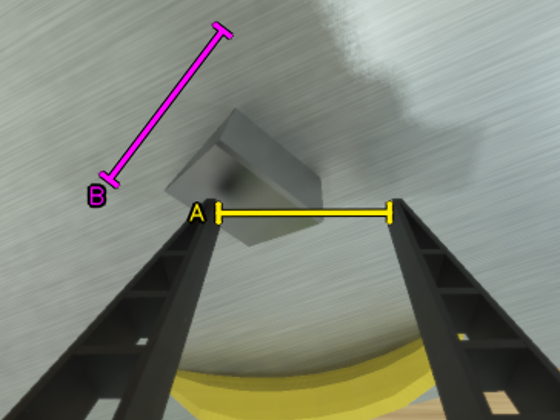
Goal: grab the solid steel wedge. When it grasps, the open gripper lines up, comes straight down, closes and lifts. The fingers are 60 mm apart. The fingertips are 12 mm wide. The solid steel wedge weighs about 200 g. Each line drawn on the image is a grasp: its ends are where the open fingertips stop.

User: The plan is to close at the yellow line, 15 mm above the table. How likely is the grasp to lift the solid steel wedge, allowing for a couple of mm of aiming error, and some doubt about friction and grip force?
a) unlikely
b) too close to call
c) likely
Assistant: a
